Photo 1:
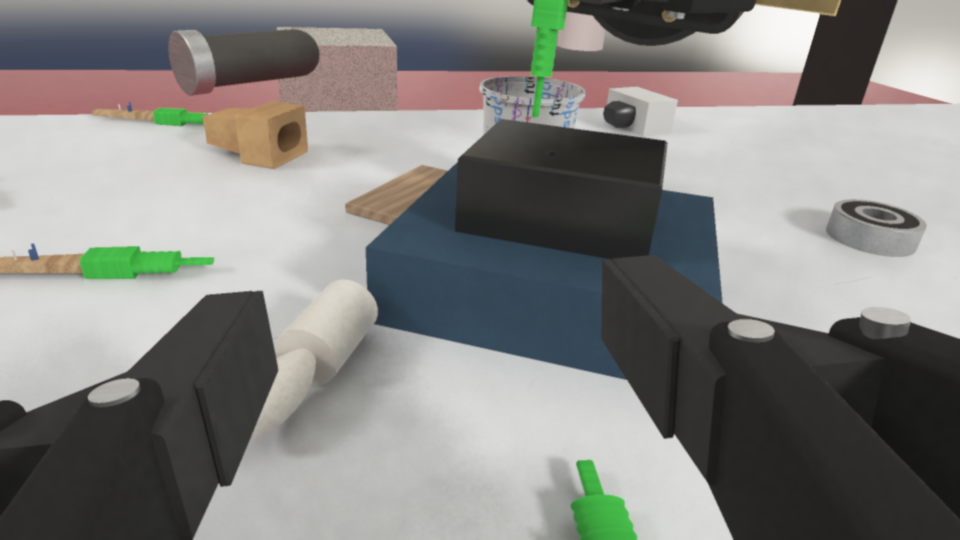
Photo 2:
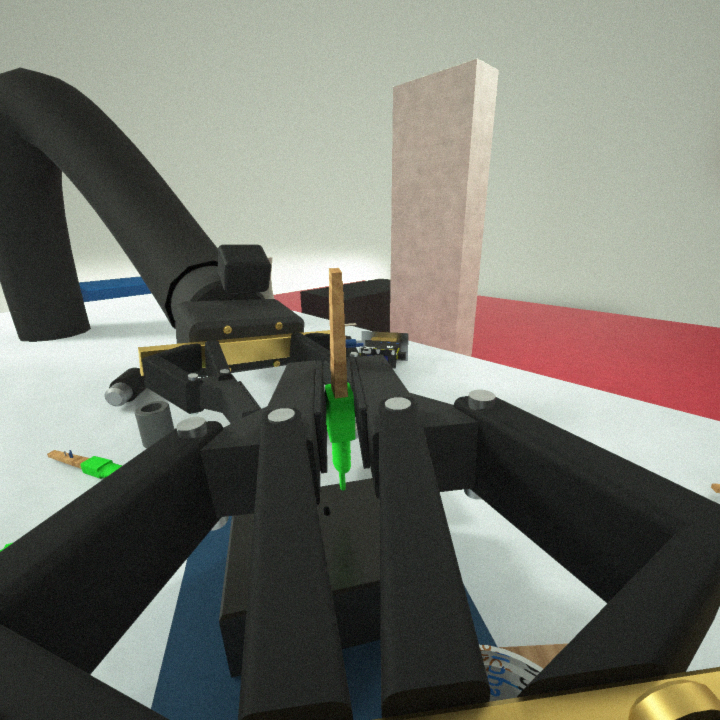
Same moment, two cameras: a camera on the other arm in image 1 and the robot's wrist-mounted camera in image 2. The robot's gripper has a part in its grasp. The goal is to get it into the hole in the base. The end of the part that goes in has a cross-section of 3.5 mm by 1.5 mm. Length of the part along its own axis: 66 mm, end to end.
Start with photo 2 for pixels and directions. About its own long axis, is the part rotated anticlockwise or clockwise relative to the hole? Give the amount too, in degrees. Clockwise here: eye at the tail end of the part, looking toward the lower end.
Unclear from this view: somewhere between 13 degrees clockwise and 16 degrees anticlockwise. I'd look again from closer, or from another side.
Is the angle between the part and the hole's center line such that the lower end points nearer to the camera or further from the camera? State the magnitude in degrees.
further, 8 degrees
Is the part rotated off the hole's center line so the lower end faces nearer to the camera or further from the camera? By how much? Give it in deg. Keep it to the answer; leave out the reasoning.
further, 8 degrees
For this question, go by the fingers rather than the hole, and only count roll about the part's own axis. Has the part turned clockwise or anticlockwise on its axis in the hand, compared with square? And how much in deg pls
Unclear from this view: somewhere between 13 degrees clockwise and 16 degrees anticlockwise. I'd look again from closer, or from another side.
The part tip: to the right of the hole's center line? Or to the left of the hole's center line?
right
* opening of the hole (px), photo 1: (551, 153)
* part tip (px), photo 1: (535, 116)
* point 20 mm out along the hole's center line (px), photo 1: (560, 73)
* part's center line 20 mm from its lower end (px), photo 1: (547, 32)
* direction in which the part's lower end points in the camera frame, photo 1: [-0.11, 0.92, 0.37]
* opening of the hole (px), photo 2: (326, 510)
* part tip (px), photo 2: (342, 486)
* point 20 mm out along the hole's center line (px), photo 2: (323, 456)
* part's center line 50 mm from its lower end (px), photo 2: (337, 336)
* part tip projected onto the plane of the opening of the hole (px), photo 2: (343, 508)
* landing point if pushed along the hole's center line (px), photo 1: (532, 149)
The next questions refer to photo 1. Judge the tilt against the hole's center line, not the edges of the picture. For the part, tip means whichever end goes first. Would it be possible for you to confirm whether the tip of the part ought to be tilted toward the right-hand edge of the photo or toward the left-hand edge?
It ought to be tilted toward the right-hand edge.
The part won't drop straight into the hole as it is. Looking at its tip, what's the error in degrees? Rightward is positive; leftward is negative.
-2°
